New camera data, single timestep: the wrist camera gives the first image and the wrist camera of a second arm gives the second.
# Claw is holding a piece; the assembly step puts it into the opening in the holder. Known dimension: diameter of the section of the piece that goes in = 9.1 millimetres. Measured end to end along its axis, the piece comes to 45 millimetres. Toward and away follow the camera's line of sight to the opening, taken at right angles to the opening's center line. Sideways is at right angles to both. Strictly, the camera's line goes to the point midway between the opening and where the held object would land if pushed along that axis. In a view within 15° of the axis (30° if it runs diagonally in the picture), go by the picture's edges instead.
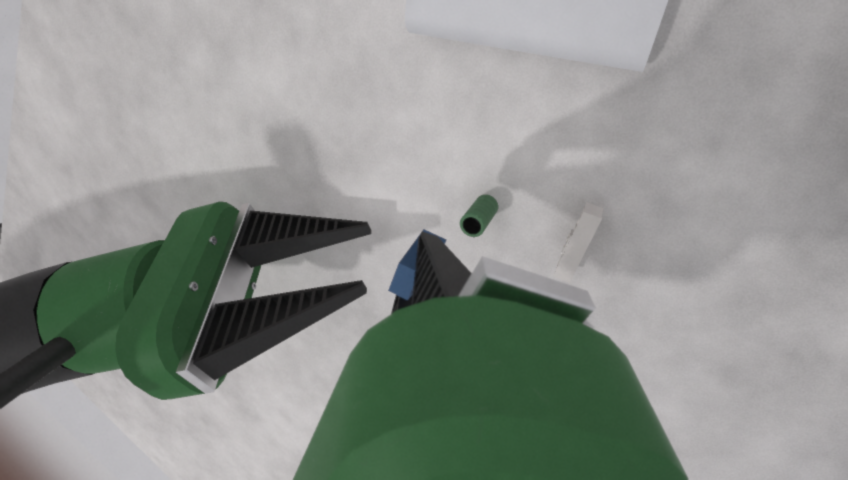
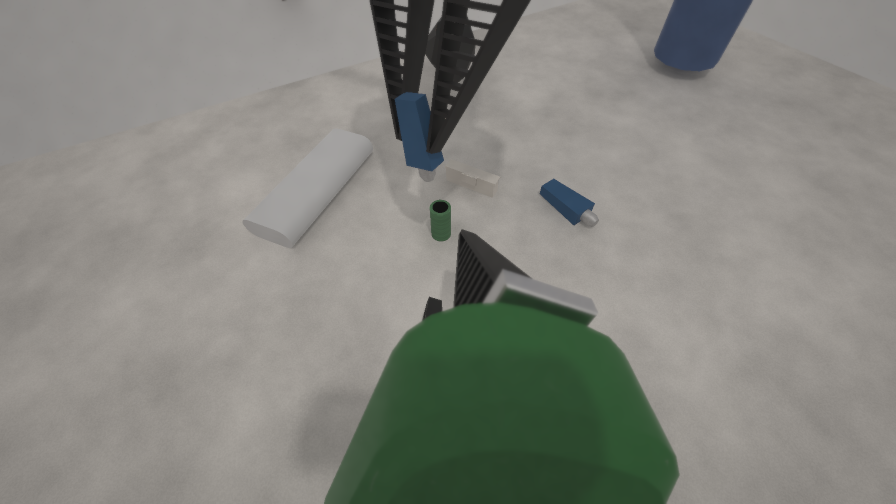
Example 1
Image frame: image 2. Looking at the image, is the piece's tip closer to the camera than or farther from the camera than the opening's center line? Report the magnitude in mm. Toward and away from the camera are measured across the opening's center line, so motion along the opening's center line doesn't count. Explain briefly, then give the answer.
Image 2: tip at (428, 178), opening at (440, 207)
Image 1: tip at (434, 244), opening at (471, 225)
Let g be the gap along the axis, d the offset away from image 2's camera, and s the offset to the right in image 2
s ≈ -5.9 mm
In image 2 it looks 15.5 mm out along the axis: 0.69 g + 0.73 d + 0.01 s = 15.5
In image 1 it looks 17.0 mm out along the axis: 0.53 g - 0.63 d + 0.56 s = 17.0
Solving: g = 30.0 mm, d = -7.0 mm
Answer: 7.0 mm closer

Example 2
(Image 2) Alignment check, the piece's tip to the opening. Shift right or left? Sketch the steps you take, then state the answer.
Tip at (428, 178), opening at (440, 207)
Gap along the axis ≈ 30.1 mm
Pushed straight in, it lands at (431, 215)
Its miss has a component of 9.5 px left
Scale that way ≈ 1.61 px/mm
Offset = 9.5 / 1.61 = 5.9 mm
Answer: Right

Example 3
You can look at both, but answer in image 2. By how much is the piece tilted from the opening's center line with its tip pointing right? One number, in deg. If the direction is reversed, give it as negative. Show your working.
Tip at (428, 178)
30 mm back along its center line: (417, 127)
If it were straight, that would be at (425, 132)
The difference has a component of 8.7 px left
At about 2.04 px/mm, that's 8.7 / 2.04 = 4.3 mm
Its back end leans asin(4.3 / 30) = 8° that way, so its tip points right
Answer: 8

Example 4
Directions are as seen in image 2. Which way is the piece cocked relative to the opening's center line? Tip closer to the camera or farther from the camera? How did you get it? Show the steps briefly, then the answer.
Tip at (428, 178)
30 mm back along its center line: (417, 127)
If it were straight, that would be at (425, 132)
The difference has a component of 6.9 px farther from the camera
At about 1.24 px/mm, that's 6.9 / 1.24 = 5.6 mm
Its back end leans asin(5.6 / 30) = 11° that way, so its tip points closer to the camera
Answer: Closer
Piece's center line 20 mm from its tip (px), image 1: (422, 258)
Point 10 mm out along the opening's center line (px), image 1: (465, 234)
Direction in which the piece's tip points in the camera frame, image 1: [0.29, -0.29, 0.91]
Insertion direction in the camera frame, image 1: [0.41, -0.45, 0.79]
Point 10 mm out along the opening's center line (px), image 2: (439, 195)
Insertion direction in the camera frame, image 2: [0.01, 0.59, 0.80]
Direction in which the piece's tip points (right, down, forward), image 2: [0.16, 0.72, 0.68]
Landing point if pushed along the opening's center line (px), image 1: (456, 217)

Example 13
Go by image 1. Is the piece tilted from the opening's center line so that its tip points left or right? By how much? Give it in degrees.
0 degrees
